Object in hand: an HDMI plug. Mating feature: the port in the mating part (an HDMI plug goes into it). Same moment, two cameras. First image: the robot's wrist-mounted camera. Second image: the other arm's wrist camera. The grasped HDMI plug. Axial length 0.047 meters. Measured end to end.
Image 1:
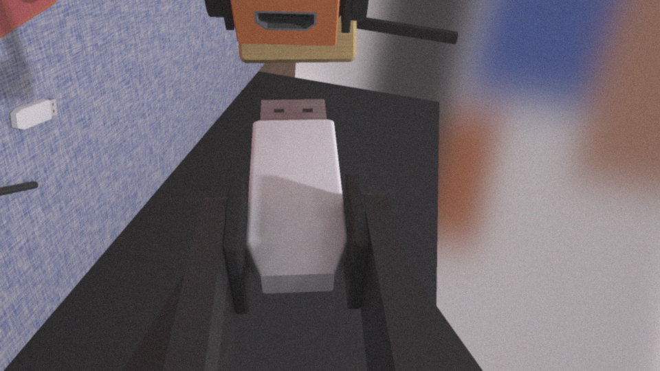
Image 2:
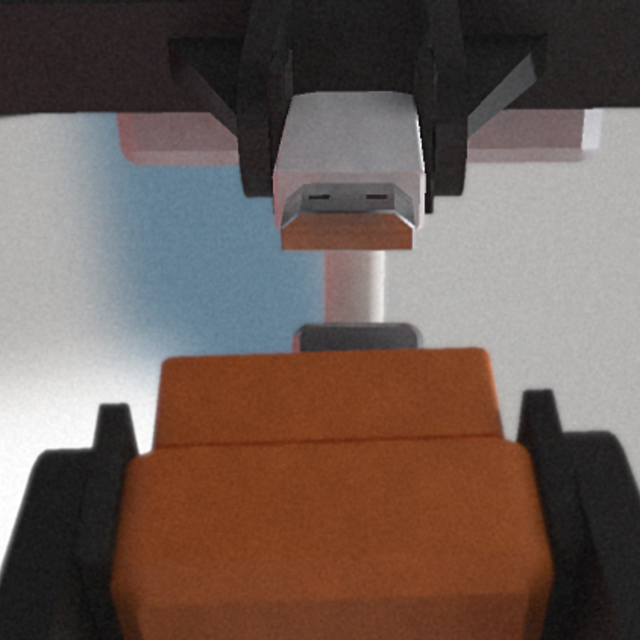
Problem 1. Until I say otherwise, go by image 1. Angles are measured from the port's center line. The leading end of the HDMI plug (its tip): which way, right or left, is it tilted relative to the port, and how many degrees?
Left, 2°
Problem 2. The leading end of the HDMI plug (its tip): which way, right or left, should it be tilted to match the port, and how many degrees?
Right, 2°
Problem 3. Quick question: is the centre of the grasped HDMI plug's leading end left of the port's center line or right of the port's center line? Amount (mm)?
3 mm right
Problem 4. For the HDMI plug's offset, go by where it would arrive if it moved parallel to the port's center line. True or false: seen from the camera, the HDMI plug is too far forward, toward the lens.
True
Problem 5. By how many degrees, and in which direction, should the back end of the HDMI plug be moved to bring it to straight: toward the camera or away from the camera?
15°, away from the camera
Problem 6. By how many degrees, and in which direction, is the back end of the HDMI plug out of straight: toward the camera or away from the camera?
15°, toward the camera
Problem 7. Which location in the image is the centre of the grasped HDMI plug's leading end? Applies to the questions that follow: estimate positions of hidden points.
(293, 107)
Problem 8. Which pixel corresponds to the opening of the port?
(285, 21)
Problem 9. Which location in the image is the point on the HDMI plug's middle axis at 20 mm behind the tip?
(294, 168)
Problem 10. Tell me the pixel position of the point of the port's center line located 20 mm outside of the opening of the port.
(282, 81)
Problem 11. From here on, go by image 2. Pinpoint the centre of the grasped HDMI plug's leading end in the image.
(347, 231)
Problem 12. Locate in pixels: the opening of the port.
(327, 422)
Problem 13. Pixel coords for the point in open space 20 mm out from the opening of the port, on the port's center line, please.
(322, 277)
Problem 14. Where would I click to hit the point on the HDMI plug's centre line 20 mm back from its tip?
(350, 170)
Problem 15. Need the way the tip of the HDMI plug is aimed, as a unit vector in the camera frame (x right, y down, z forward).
[-0.02, 0.50, -0.86]
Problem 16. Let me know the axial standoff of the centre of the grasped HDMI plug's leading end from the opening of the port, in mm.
28
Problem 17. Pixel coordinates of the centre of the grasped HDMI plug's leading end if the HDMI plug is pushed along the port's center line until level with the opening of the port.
(359, 425)
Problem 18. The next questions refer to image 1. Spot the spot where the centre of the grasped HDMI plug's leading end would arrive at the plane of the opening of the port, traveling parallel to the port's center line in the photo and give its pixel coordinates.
(296, 19)
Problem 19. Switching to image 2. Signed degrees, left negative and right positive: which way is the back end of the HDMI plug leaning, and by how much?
+3°
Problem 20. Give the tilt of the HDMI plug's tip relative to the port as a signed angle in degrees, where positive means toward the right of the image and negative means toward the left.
-3°
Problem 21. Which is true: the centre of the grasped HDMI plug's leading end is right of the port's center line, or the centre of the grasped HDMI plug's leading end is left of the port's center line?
Right
